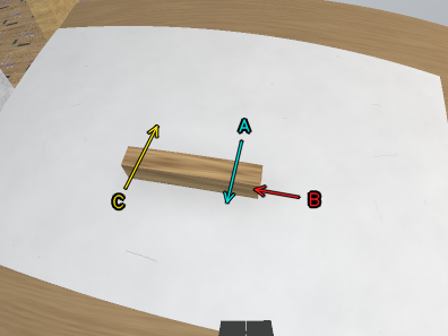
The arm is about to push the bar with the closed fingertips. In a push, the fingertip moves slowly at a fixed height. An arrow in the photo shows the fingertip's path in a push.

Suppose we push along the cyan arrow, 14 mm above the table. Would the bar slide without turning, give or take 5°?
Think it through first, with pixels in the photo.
The push goes from (241, 141) to (227, 202).
In the photo, it goes mostly down.
The center of mass is at (191, 171).
The push's line passes right of the center of mass.
Pushing down, right of the center of mass, turns it clockwise.
Answer: No
